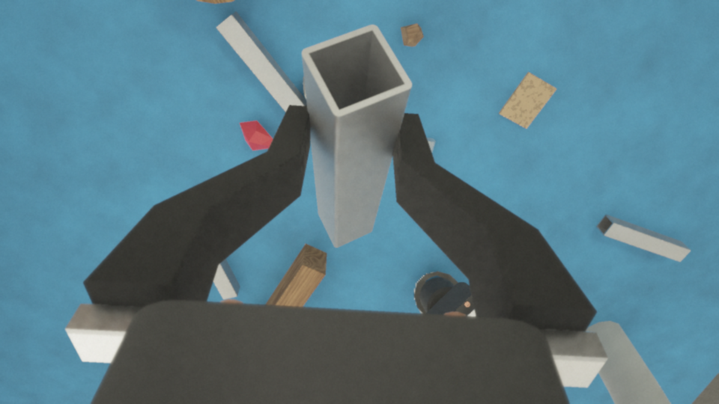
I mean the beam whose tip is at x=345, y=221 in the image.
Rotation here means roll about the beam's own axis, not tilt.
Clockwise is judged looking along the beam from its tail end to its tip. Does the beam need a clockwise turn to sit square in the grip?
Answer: Yes

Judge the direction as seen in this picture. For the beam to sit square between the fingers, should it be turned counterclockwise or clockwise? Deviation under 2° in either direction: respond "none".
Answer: Clockwise

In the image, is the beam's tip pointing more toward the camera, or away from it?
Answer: Away
